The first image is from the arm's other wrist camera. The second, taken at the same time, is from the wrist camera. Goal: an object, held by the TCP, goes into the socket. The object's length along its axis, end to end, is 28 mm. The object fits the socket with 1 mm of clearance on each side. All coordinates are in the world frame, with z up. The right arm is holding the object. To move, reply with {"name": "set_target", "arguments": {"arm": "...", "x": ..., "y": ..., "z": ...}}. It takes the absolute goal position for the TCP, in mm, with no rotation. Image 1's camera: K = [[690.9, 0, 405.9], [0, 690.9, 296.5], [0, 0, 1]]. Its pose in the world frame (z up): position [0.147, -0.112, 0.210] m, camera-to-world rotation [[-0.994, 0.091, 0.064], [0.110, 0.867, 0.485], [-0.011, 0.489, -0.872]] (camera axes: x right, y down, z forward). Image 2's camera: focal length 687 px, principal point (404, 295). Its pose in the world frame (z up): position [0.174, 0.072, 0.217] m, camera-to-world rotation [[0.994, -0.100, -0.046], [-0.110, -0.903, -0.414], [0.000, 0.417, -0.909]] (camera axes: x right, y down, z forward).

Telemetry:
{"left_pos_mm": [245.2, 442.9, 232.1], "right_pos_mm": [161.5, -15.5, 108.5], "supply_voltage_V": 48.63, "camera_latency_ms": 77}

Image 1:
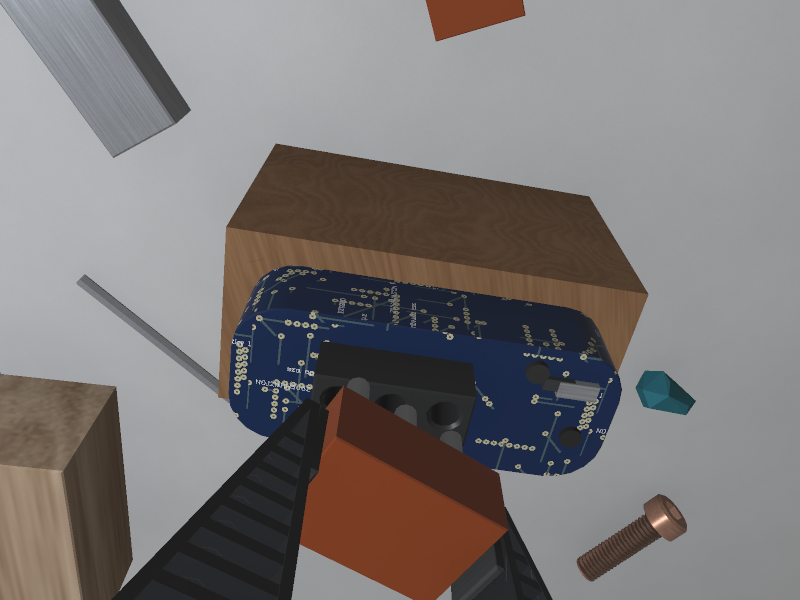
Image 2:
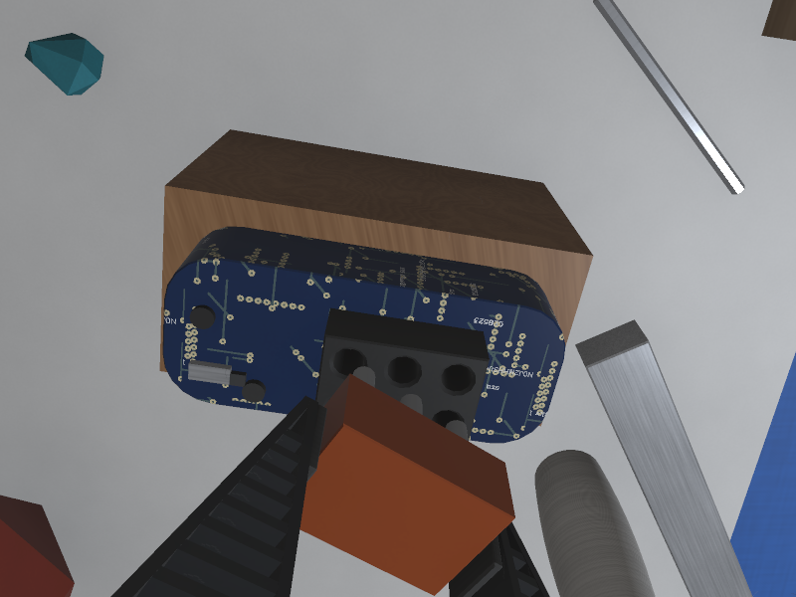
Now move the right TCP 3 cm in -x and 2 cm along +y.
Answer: {"name": "set_target", "arguments": {"arm": "right", "x": 131.5, "y": 4.5, "z": 108.5}}

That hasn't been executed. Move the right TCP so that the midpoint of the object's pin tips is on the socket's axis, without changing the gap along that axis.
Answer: {"name": "set_target", "arguments": {"arm": "right", "x": 162.6, "y": -12.1, "z": 108.5}}
